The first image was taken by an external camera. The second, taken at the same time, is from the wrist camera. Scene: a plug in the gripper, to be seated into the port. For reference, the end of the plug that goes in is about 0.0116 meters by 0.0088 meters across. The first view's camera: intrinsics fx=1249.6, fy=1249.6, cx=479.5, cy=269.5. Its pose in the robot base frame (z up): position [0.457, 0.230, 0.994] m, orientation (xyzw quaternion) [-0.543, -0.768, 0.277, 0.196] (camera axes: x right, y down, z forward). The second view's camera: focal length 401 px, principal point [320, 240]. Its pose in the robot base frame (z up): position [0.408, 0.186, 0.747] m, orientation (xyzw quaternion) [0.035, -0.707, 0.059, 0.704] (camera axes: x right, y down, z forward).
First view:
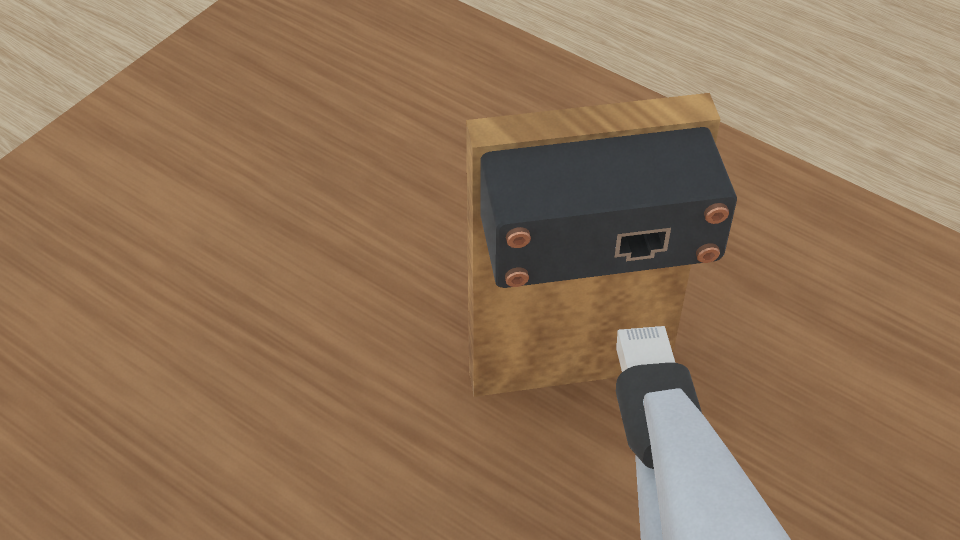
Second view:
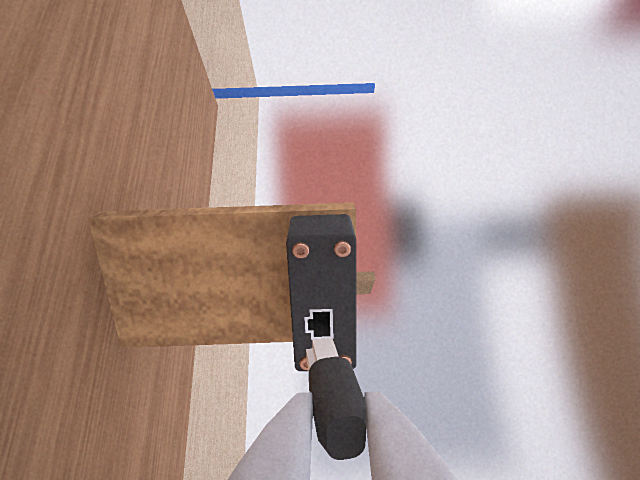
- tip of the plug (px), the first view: [640, 336]
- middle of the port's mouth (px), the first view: [642, 242]
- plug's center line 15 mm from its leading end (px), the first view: [652, 381]
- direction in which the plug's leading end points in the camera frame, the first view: [-0.10, -0.67, 0.74]
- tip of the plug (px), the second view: [322, 353]
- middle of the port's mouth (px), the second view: [321, 324]
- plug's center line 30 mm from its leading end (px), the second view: [340, 417]
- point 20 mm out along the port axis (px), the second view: [322, 354]
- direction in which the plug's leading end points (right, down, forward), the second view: [-0.15, -0.29, 0.94]
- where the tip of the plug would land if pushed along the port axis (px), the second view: [321, 307]
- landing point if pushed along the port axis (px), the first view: [612, 246]
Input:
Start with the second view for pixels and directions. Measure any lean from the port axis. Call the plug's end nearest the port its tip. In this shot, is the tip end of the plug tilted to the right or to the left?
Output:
It's tilted to the left.
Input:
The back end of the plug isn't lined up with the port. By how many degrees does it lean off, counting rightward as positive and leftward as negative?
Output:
+8°
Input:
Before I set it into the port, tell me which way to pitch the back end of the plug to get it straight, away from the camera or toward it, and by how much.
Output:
Away from the camera by 4°
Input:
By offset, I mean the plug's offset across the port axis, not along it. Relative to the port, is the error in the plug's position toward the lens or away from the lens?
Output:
Toward the lens
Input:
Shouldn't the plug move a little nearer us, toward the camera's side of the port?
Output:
No
